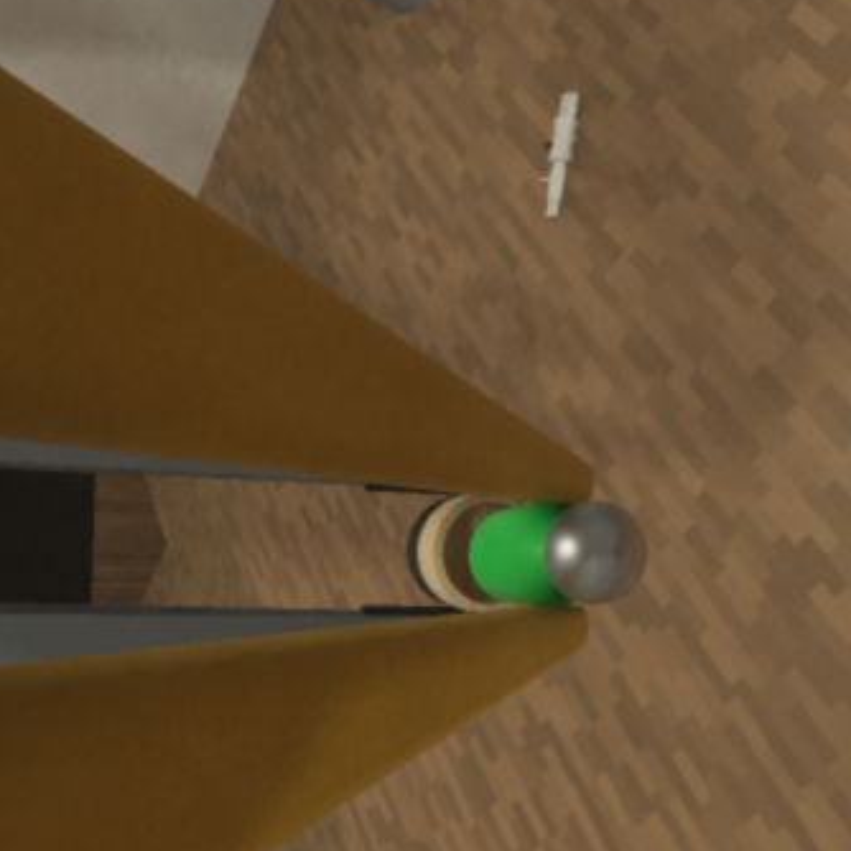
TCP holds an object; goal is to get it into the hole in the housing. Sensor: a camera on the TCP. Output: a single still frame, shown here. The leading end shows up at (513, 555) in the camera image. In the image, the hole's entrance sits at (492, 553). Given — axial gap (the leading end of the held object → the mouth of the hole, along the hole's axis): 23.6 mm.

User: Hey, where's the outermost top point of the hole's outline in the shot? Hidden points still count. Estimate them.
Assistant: (495, 502)
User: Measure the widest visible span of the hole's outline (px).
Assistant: 103 px
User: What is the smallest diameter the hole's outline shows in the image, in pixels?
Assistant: 97 px
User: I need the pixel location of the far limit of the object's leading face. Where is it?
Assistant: (553, 558)
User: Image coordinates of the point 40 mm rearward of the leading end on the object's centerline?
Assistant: (609, 552)
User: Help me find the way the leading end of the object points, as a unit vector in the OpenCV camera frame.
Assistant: [-0.37, 0.01, 0.93]
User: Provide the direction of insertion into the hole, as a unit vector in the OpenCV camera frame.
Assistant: [-0.37, -0.02, 0.93]
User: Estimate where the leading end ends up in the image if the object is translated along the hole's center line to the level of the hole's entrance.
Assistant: (474, 552)
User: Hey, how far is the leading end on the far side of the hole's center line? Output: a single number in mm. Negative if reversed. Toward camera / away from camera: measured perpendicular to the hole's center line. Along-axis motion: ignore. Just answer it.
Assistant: -4.0
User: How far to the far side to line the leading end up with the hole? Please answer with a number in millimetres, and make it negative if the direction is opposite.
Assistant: 4.0
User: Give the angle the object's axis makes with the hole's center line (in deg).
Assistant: 2 deg
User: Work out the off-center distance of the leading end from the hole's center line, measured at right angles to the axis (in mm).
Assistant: 4.0 mm
